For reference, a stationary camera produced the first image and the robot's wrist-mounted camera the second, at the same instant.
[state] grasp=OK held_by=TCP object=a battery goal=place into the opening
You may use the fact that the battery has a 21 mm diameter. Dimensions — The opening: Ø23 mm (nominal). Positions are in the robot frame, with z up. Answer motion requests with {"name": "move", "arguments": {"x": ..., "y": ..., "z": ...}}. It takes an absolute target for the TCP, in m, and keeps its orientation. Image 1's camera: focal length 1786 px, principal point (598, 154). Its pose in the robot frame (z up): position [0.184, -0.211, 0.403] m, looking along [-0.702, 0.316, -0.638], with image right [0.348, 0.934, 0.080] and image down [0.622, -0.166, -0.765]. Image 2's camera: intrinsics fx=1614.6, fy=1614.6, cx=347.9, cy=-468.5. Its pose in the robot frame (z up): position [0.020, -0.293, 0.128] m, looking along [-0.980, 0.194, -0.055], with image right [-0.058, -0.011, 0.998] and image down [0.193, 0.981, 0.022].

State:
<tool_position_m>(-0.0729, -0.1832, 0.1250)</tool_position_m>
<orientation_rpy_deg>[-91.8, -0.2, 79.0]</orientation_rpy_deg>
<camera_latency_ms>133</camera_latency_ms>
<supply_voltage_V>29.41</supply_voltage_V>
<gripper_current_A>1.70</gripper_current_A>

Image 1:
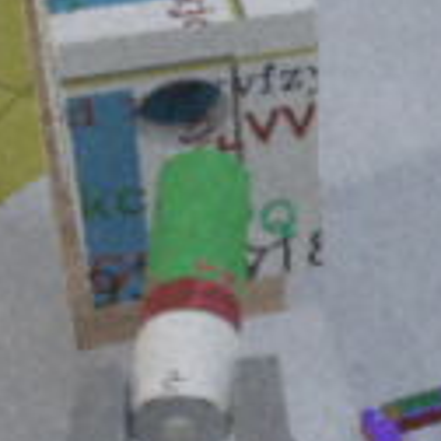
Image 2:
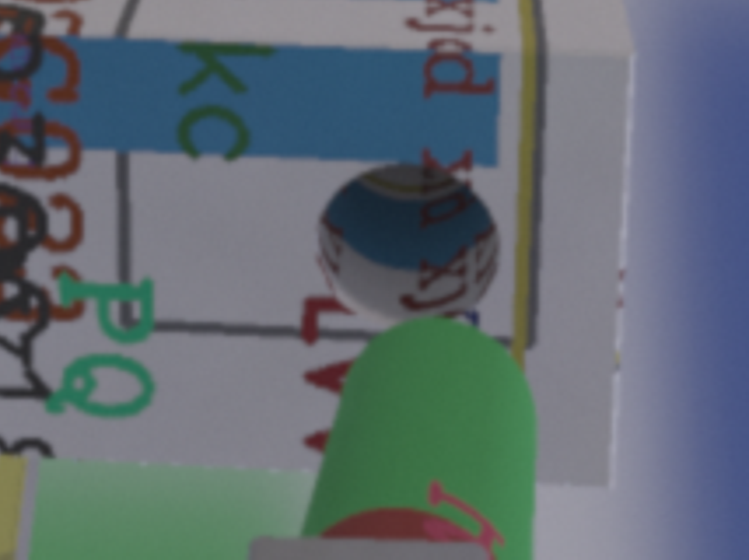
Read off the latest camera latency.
133 ms

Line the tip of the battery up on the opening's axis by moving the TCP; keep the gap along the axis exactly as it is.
{"name": "move", "arguments": {"x": -0.0729, "y": -0.1829, "z": 0.1211}}

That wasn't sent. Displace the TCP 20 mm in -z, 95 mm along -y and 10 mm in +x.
{"name": "move", "arguments": {"x": -0.0629, "y": -0.2782, "z": 0.1050}}
